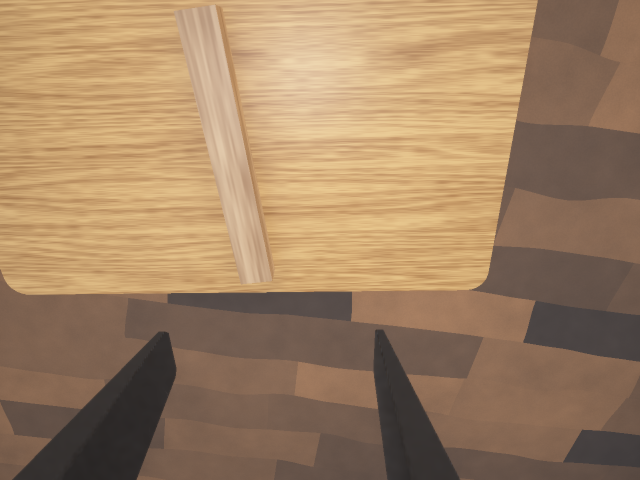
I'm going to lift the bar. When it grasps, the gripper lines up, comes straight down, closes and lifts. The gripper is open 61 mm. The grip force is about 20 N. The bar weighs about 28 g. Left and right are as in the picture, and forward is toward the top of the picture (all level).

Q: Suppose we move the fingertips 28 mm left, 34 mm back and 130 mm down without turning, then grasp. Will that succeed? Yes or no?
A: Yes

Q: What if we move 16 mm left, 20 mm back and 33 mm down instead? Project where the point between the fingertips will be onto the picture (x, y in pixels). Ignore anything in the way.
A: [245, 334]

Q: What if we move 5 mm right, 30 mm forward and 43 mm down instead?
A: [297, 207]
